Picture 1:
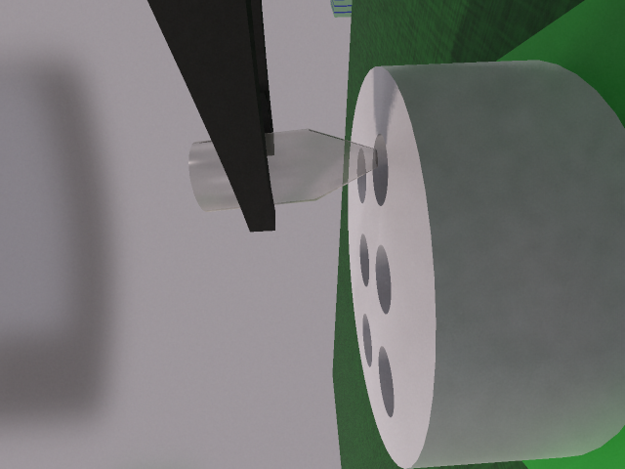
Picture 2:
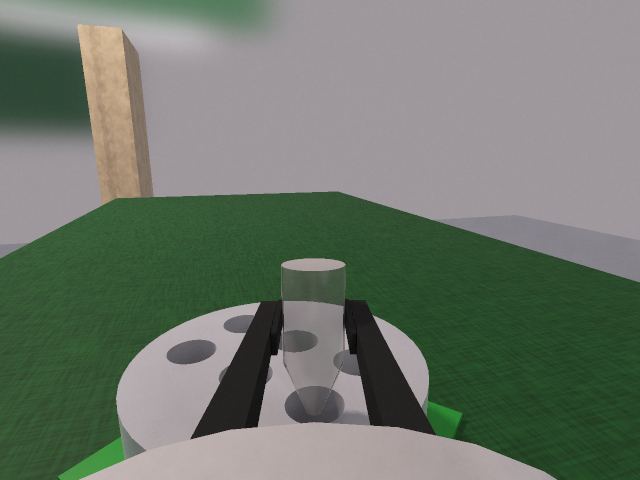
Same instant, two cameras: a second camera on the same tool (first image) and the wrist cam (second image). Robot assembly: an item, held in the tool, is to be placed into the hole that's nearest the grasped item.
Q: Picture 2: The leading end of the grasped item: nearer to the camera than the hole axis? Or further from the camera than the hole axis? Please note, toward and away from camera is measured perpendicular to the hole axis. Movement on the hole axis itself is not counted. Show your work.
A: Picture 2: tip at (314, 410), hole at (314, 404)
Picture 1: tip at (376, 158), hole at (379, 170)
Let g be the gap along the axis, d the offset away from picture 2's camera, and s the offset to the right in picture 2
s ≈ -0.3 mm
In picture 2 it looks -2.4 mm out along the axis: 0.8 g + 0.6 d = -2.4
In picture 1 it looks -3.9 mm across the axis (down is positive): 0.61 d - 0.8 s = -3.9
Solving: g = 2.1 mm, d = -6.8 mm
Answer: Nearer
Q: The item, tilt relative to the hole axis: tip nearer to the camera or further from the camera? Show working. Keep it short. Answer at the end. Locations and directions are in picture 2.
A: Tip at (314, 410)
50 mm back along its center line: (313, 284)
If it were straight, that would be at (313, 288)
The difference has a component of 4.7 px further from the camera
At about 0.97 px/mm, that's 4.7 / 0.97 = 4.8 mm
Its rear end leans asin(4.8 / 50) = 6° that way, so its tip points nearer to the camera
Answer: Nearer
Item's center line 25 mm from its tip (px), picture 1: (300, 166)
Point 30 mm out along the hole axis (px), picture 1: (291, 174)
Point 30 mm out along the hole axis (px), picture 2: (314, 336)
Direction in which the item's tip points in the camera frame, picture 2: [0.00, 0.99, 0.14]
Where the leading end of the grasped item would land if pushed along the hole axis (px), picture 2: (314, 415)
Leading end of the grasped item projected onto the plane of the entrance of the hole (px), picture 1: (383, 157)
